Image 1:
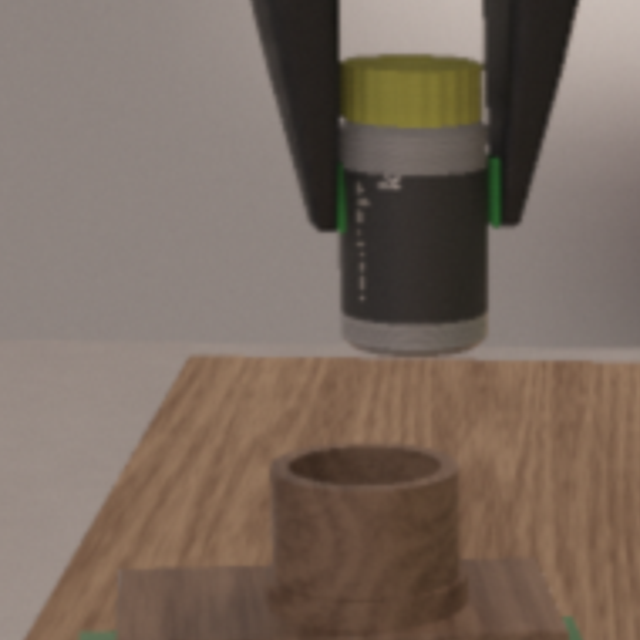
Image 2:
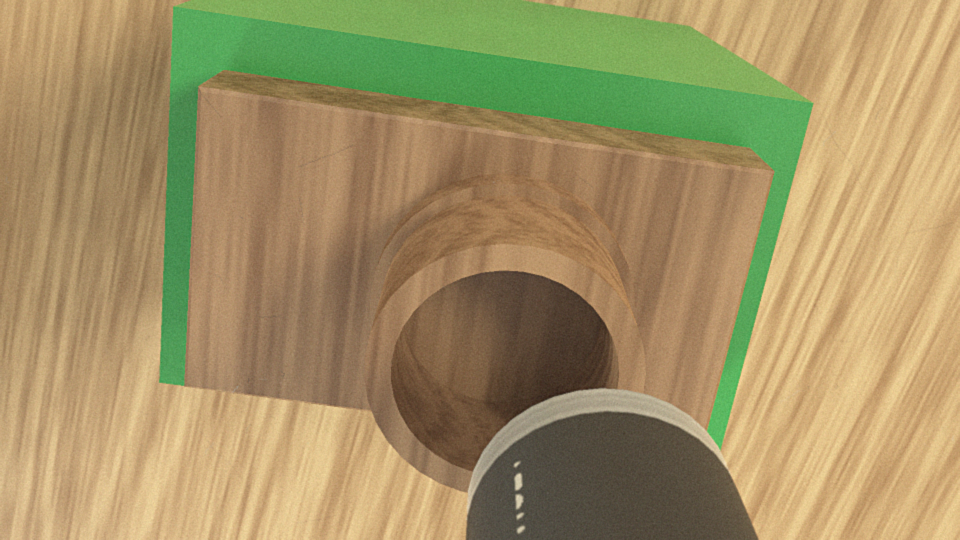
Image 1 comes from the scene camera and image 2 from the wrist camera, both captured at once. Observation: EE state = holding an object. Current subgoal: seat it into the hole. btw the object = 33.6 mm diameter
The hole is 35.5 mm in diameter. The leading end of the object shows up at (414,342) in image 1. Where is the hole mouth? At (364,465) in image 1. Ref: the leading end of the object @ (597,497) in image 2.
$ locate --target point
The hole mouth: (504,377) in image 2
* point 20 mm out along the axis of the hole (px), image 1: (363,381)
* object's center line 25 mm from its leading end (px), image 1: (413,234)
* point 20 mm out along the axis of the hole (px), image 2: (507,443)
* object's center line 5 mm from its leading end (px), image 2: (601,520)
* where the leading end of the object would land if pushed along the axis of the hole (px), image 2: (578,392)
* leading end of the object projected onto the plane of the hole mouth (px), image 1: (415,465)
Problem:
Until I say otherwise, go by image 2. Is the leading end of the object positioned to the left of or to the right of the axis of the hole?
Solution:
right
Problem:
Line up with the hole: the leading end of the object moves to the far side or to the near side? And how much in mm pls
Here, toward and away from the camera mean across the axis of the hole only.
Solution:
4.0 mm to the near side
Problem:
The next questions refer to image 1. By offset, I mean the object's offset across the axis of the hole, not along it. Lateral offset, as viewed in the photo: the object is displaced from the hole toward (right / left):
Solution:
Right
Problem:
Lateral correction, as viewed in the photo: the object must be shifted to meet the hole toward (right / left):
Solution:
Left
